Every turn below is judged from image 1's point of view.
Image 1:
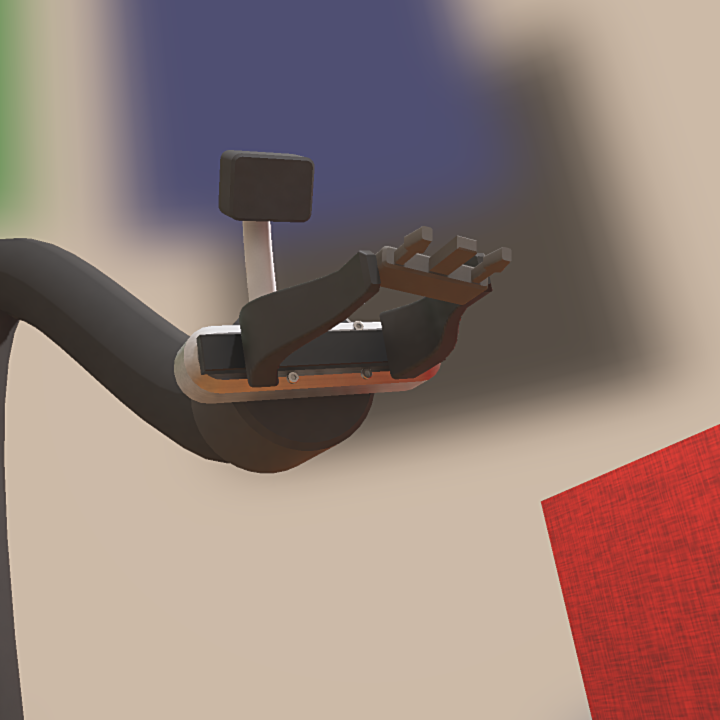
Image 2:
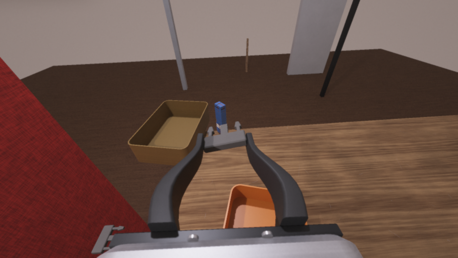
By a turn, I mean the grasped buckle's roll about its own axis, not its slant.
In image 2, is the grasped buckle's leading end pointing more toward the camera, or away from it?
Away

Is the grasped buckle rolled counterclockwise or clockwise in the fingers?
Clockwise

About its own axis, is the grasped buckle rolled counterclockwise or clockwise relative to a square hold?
Clockwise

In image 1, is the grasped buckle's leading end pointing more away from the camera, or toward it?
Toward
